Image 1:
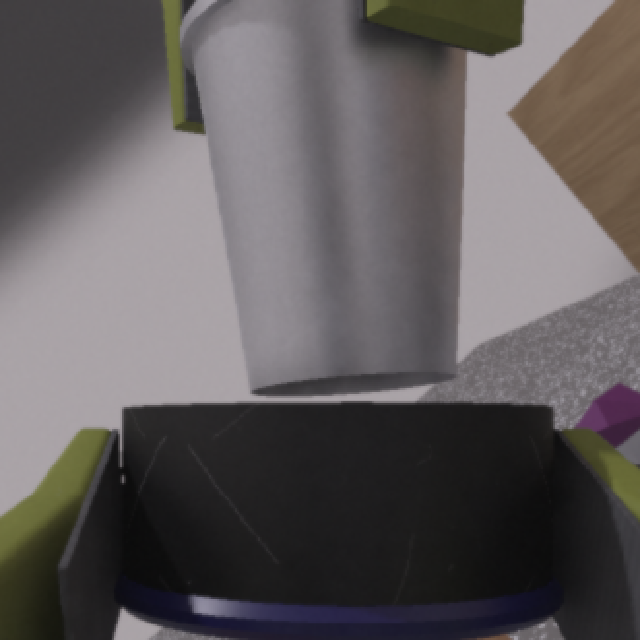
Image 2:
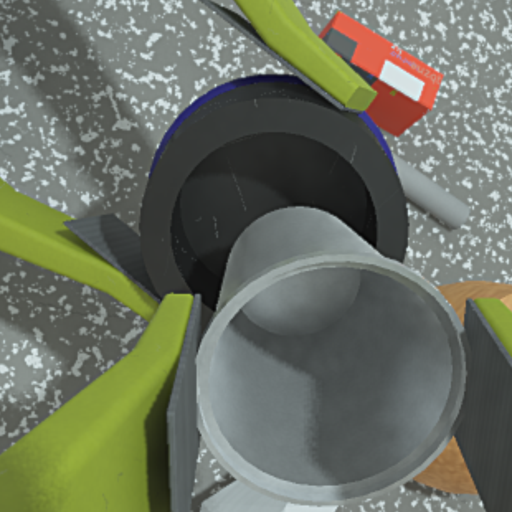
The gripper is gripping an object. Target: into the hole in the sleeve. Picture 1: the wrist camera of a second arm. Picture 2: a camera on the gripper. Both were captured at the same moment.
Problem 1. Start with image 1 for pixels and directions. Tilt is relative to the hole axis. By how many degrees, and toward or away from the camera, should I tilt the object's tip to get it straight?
2.2 degrees, away from the camera.
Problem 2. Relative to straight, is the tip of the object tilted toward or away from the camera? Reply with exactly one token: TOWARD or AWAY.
TOWARD
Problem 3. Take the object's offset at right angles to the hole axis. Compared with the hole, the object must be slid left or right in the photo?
Left
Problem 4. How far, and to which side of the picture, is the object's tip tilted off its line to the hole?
4.1° to the right
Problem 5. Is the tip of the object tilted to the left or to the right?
The tip is tilted to the right.
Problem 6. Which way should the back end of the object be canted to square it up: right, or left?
It should be canted right.
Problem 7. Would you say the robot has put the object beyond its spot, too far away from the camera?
Yes
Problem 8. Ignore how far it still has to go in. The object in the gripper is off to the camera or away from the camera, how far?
Away from the camera, 8.1 mm.
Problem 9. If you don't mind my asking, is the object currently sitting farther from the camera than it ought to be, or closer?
farther
